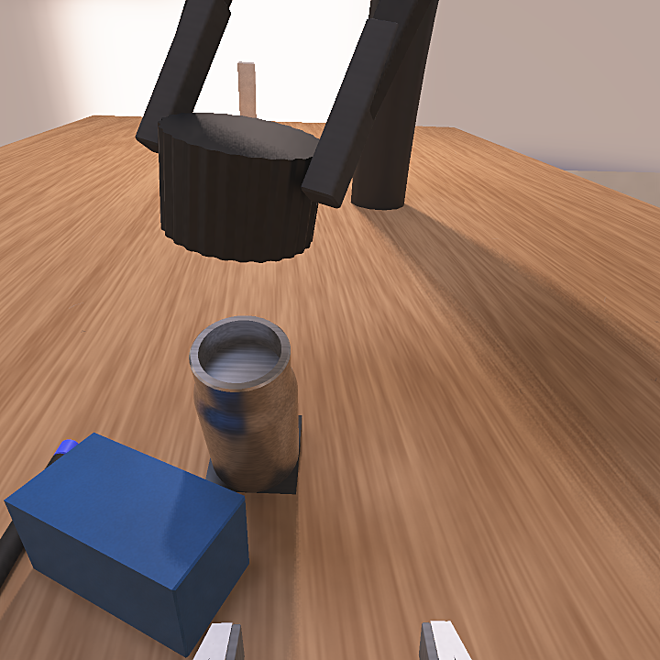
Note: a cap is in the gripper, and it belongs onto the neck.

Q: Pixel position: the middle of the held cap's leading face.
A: (239, 228)

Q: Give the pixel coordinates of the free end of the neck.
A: (240, 349)

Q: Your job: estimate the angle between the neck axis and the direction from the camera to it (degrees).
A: 41.3

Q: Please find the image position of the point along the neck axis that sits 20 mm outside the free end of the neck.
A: (233, 305)

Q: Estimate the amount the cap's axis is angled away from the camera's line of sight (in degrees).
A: 66.9

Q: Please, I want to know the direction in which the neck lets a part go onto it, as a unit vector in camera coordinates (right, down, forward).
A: [-0.04, 0.68, 0.73]

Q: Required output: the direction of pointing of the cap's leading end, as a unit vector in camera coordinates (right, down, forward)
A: [-0.17, 0.82, 0.55]

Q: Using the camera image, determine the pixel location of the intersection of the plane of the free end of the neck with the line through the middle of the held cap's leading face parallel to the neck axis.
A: (254, 352)

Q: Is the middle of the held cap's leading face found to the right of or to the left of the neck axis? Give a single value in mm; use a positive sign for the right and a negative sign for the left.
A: 4.3

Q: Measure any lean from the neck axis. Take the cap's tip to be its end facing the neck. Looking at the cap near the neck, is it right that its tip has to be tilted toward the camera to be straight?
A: No

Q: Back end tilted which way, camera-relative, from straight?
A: Away from the camera.

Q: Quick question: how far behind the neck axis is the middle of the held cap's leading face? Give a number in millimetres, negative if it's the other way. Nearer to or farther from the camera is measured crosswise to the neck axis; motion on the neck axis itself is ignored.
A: -2.2

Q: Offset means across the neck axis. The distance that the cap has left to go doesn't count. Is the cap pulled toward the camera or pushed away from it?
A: pulled

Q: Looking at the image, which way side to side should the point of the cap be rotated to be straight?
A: Right

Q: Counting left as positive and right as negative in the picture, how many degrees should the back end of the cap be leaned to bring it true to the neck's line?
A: 10.4°
